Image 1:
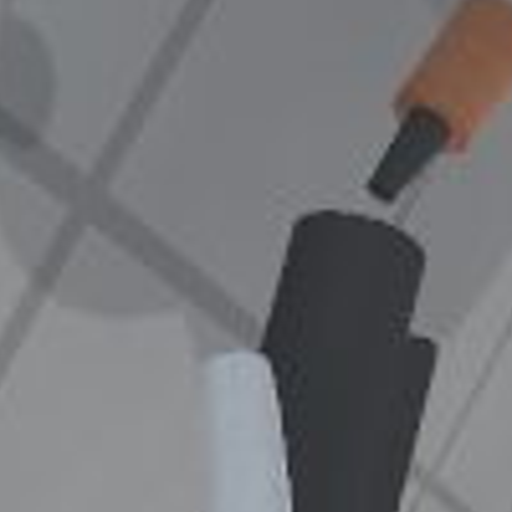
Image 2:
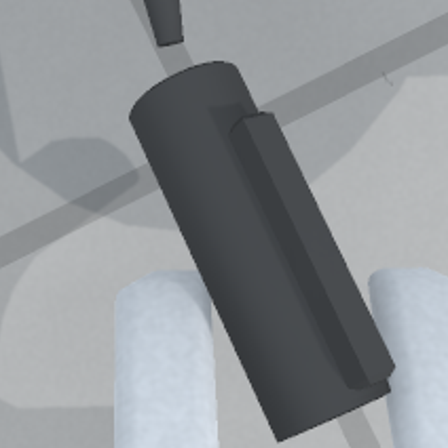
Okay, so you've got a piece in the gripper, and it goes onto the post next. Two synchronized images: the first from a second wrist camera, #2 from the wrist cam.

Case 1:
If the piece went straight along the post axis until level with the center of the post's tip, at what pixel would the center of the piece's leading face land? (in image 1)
[390, 198]
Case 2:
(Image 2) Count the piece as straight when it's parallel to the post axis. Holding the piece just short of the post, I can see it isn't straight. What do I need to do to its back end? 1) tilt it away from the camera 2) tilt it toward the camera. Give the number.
1
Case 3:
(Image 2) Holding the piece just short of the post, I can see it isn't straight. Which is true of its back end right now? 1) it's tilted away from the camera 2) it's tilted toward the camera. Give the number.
2
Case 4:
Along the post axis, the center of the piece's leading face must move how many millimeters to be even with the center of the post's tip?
4.2 mm
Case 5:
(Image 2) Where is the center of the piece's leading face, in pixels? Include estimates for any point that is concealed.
[182, 92]
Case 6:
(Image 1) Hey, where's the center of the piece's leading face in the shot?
[360, 239]
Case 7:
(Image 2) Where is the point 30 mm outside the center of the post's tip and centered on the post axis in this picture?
[239, 388]
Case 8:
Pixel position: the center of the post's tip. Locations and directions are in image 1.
[380, 193]
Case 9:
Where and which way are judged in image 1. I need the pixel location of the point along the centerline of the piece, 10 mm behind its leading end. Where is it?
[327, 366]
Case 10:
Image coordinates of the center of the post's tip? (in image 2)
[170, 43]
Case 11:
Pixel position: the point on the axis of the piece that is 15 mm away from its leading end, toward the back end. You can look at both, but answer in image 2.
[257, 251]
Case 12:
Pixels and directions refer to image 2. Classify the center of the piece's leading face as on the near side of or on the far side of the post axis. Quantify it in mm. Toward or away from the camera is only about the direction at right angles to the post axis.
near side, 0.9 mm
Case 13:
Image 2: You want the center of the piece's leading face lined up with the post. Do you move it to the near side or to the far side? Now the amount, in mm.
far side, 0.9 mm
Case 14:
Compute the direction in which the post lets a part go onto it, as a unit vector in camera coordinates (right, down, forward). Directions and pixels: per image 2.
[-0.20, -0.97, -0.11]
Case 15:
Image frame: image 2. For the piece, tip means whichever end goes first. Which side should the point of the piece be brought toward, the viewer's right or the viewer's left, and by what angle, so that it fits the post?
The viewer's right, 13°
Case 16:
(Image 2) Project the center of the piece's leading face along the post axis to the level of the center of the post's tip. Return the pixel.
[172, 41]
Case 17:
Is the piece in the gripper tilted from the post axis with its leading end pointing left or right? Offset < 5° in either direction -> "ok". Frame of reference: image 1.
left
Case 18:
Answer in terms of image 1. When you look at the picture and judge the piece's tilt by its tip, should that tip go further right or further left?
The tip should go further right.
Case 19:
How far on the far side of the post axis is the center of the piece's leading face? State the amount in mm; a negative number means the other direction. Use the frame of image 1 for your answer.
-0.3
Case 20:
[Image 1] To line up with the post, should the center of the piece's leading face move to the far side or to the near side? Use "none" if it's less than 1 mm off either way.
none
